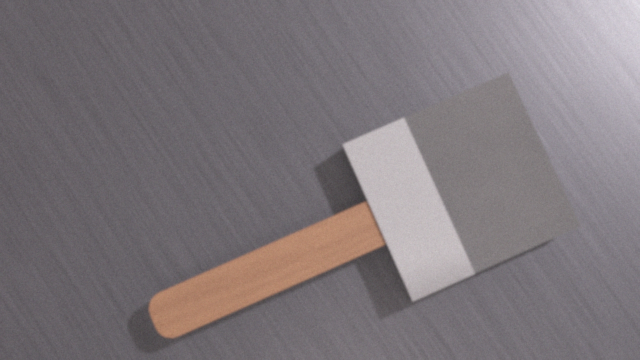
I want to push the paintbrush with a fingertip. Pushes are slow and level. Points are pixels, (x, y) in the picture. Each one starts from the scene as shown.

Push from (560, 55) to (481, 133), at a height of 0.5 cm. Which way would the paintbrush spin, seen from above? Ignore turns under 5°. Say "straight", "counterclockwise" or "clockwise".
straight

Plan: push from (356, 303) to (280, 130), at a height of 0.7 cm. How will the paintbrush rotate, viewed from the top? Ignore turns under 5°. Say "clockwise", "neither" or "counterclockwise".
clockwise

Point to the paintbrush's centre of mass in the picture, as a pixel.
(396, 213)

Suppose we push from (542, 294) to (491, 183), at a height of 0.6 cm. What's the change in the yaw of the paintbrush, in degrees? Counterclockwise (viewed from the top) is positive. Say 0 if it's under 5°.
18

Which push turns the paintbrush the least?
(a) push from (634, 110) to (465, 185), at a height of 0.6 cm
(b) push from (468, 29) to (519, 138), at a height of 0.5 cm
(a)
